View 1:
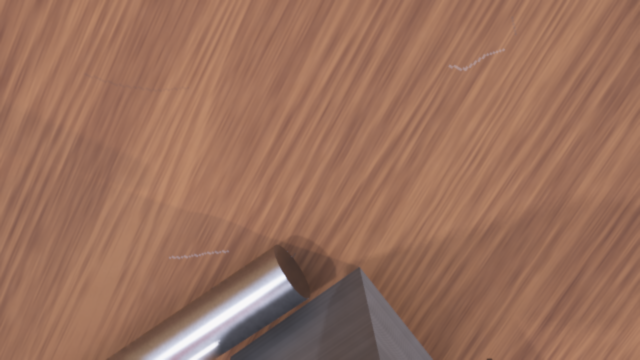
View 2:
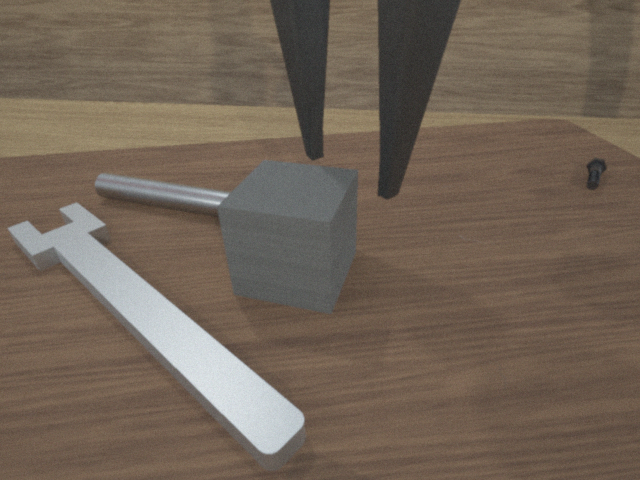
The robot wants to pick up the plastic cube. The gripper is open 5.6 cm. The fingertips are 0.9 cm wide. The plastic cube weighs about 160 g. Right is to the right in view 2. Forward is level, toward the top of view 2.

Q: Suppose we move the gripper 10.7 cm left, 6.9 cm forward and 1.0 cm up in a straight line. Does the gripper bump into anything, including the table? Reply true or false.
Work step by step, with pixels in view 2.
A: Path of the gripper's tip: (348, 174) to (185, 121)
Height above the table: 5.3 cm to 6.3 cm
After 1.6 cm, a finger hits the plastic cube at (350, 183).
Answer: true
